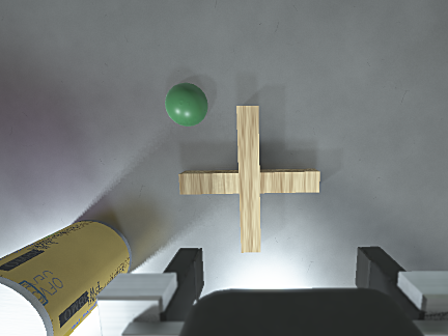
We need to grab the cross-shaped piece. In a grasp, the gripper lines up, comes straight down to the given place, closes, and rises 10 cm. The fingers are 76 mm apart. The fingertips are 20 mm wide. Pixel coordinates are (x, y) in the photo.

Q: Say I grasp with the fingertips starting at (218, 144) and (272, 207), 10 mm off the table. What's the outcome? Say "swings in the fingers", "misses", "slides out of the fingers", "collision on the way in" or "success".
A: success
